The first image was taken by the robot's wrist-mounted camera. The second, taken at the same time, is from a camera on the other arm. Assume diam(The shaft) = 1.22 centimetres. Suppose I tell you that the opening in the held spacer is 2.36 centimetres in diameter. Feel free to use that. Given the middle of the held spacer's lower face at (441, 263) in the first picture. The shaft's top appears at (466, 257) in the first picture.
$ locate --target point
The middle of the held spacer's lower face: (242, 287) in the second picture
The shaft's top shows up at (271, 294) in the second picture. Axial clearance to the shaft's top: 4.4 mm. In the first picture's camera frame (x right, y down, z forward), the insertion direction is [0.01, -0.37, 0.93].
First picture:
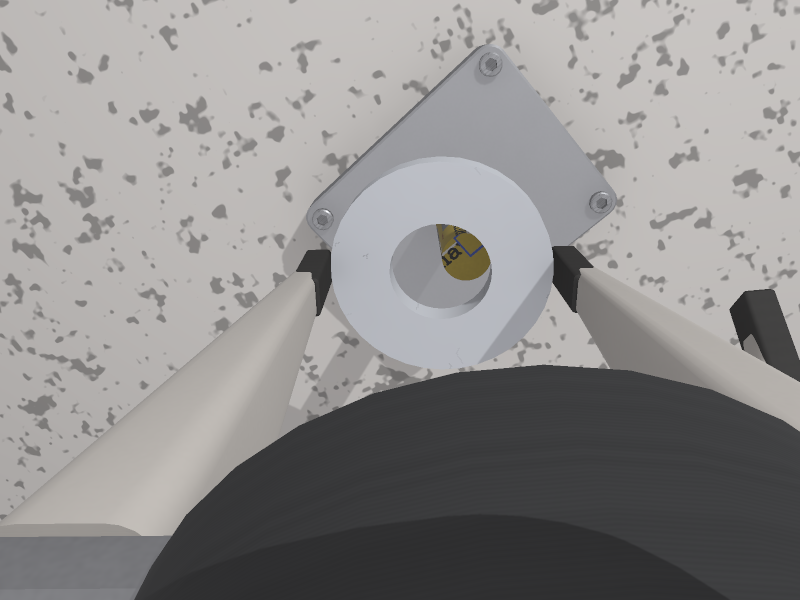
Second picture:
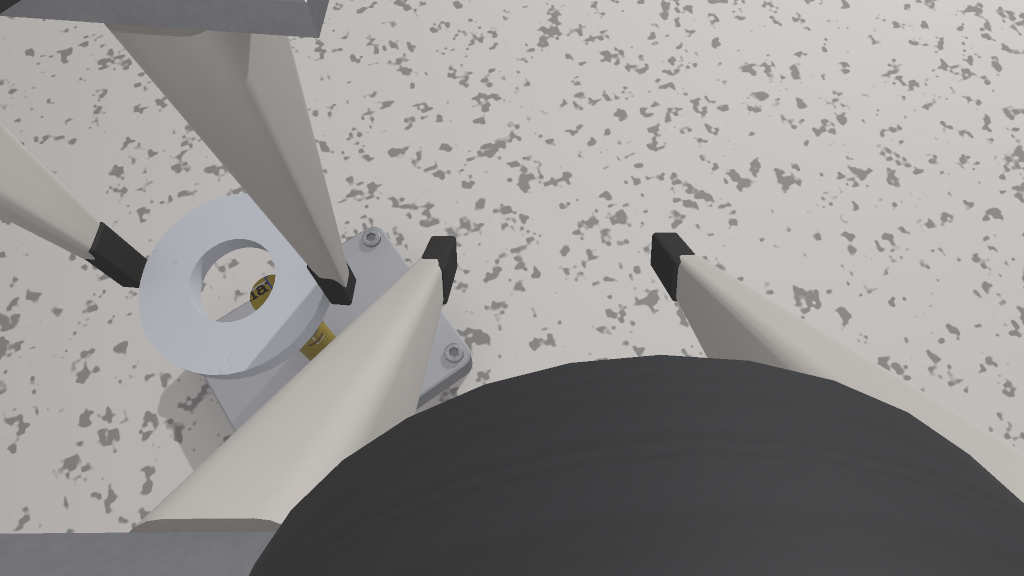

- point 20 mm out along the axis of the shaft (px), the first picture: (475, 285)
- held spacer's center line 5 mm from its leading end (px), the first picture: (440, 271)
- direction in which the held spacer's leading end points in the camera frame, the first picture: [0.09, -0.41, 0.91]
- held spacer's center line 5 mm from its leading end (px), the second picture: (233, 280)
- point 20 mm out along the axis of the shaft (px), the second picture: (244, 265)
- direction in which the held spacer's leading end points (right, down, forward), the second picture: [0.08, 0.33, 0.94]
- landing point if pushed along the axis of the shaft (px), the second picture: (248, 292)
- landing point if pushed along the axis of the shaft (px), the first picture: (440, 258)
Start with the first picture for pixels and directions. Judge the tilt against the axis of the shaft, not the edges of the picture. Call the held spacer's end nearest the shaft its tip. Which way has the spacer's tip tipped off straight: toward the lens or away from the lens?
Toward the lens, by 2°.
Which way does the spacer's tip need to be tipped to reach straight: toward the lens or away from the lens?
Away from the lens, by 2°.
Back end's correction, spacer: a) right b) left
a
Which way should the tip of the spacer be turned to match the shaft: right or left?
Left
